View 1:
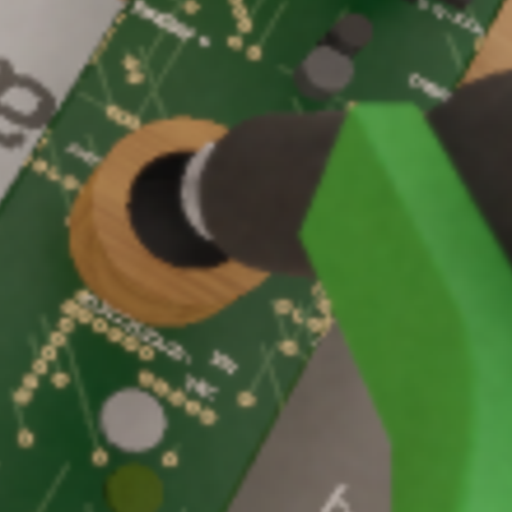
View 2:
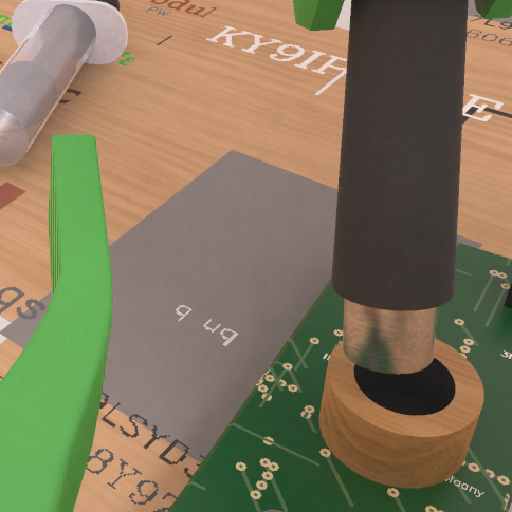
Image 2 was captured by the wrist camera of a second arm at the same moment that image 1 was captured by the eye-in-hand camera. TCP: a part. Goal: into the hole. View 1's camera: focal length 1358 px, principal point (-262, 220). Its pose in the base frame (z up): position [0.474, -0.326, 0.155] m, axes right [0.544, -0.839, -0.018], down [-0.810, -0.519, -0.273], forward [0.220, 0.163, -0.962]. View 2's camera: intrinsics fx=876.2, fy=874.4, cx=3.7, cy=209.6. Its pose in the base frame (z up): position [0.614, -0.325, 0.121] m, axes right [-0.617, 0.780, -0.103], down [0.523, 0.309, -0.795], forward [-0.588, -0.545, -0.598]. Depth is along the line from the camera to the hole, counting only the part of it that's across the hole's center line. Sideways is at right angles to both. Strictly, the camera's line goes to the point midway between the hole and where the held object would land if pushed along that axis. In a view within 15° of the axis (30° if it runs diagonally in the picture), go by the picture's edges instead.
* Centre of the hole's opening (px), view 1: (190, 209)
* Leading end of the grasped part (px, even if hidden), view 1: (238, 190)
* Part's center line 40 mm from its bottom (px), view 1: (474, 204)
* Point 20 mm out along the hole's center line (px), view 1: (265, 140)
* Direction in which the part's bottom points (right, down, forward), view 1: [0.00, -0.04, 1.00]
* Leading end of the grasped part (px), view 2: (387, 353)
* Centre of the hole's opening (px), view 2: (403, 378)
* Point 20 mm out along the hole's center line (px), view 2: (433, 261)
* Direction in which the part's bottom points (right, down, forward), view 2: [0.09, 0.94, 0.32]
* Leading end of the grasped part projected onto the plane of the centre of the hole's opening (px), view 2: (381, 380)
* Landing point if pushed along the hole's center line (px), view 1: (220, 206)

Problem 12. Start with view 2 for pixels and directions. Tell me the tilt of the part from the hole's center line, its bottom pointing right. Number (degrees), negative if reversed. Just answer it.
8

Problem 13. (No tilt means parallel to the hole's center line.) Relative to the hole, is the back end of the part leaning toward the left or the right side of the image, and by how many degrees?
Toward the left side, 8 degrees

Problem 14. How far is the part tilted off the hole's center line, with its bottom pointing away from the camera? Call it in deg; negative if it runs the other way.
-17

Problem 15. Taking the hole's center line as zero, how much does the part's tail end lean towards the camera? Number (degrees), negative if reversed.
-17

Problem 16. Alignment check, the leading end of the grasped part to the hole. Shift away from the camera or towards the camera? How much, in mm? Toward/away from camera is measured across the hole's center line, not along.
Away, 1.4 mm
